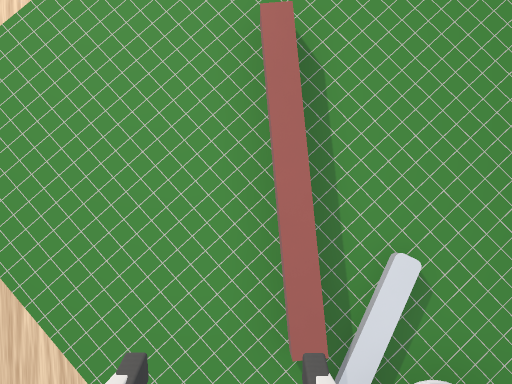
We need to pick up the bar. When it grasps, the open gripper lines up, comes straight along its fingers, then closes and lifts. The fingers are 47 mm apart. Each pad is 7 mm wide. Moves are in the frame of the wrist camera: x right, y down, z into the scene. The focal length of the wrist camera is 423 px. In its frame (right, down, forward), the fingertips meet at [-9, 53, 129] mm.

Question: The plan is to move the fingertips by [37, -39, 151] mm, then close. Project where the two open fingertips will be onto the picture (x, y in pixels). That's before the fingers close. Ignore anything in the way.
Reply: [261, 213] and [332, 213]

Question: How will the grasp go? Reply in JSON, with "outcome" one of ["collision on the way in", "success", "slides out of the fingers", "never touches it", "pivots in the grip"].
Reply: {"outcome": "success"}
